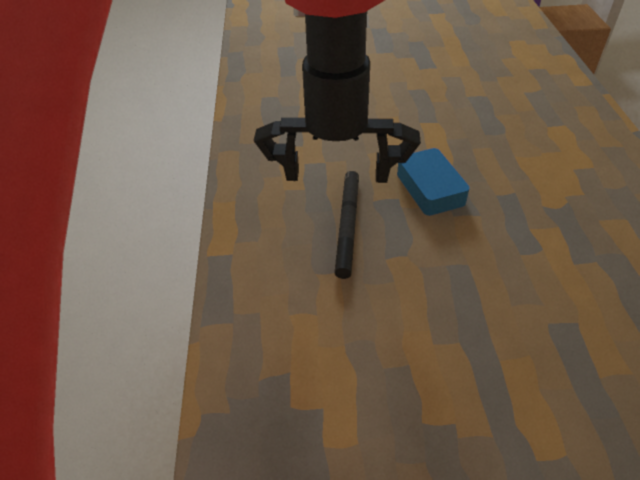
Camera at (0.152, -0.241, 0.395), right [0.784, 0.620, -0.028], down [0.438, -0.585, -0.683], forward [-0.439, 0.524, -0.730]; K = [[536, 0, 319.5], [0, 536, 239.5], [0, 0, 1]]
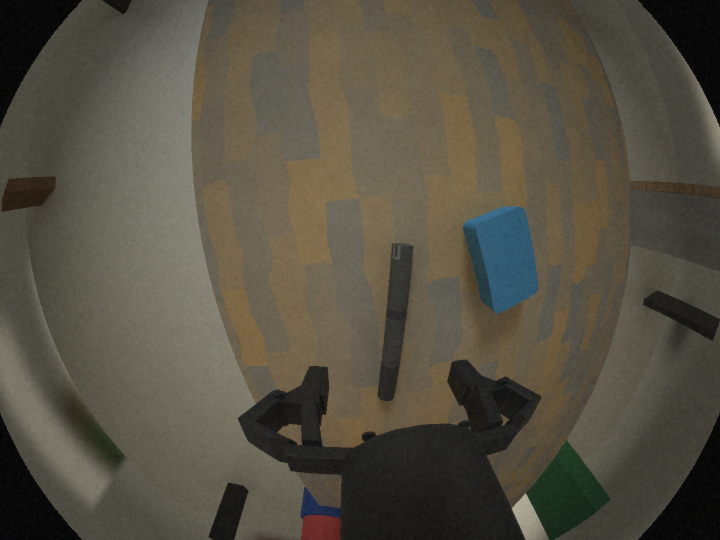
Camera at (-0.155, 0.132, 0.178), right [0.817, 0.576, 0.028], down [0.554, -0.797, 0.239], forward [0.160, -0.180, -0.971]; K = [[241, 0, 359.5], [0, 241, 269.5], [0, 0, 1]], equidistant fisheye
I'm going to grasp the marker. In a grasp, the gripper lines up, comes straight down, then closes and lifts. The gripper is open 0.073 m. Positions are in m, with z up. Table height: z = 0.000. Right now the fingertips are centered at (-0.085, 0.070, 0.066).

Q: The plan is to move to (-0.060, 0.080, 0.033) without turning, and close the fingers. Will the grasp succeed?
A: No

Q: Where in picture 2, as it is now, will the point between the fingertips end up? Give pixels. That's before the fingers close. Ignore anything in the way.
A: (419, 352)

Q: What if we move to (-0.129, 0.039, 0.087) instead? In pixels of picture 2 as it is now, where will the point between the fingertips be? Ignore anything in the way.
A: (292, 400)

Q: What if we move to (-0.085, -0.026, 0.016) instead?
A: (318, 407)

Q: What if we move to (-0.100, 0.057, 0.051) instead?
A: (357, 365)

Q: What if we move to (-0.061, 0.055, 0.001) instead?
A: (391, 352)

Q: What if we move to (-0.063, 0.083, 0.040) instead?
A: (422, 353)

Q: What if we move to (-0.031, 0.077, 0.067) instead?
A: (459, 399)

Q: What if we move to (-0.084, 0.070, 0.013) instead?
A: (383, 335)
